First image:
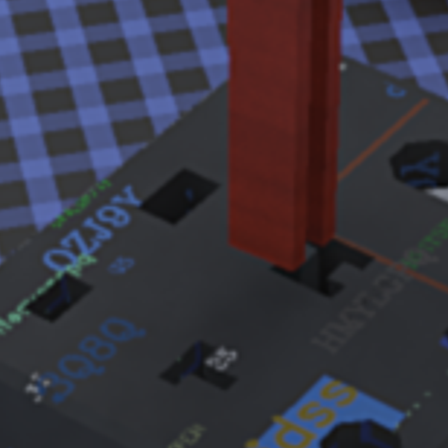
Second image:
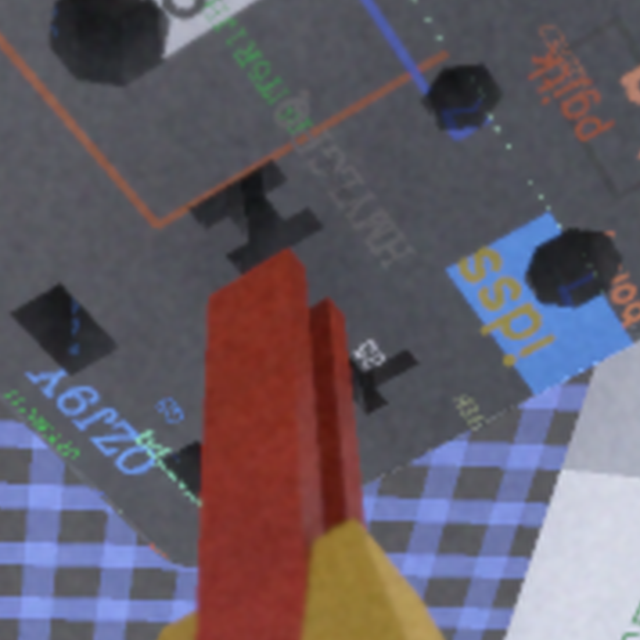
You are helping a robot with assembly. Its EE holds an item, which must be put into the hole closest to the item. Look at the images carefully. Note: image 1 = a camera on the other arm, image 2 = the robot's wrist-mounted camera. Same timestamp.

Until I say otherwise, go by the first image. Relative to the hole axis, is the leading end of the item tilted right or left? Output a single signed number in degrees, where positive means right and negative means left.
-2
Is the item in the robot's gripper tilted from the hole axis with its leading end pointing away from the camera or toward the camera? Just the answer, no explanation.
Toward
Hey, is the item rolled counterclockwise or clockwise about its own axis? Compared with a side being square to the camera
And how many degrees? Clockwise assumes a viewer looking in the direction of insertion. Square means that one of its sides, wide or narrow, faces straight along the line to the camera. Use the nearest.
Clockwise, 34 degrees
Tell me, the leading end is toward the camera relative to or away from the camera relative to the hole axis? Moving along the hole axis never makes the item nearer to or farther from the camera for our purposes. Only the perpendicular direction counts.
Toward
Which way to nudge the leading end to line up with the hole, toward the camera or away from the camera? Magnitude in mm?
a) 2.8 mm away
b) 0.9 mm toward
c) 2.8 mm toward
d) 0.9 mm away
a
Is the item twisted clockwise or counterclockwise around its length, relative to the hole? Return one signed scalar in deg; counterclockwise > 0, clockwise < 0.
2
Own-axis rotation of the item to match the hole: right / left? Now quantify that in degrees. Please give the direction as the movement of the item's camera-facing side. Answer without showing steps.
Left, 2 degrees
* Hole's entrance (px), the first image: (322, 263)
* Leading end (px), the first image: (282, 240)
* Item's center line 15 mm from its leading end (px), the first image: (284, 114)
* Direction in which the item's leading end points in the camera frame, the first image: [-0.05, 0.71, 0.71]
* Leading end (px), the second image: (276, 306)
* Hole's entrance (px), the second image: (256, 218)
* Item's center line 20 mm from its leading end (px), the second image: (281, 460)
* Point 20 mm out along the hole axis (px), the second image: (280, 371)
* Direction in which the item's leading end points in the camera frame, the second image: [-0.03, -0.51, 0.86]
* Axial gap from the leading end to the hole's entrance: 5.6 mm
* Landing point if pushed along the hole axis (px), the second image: (270, 266)
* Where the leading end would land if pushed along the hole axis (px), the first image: (283, 281)
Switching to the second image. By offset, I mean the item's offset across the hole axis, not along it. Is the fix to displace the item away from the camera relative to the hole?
No
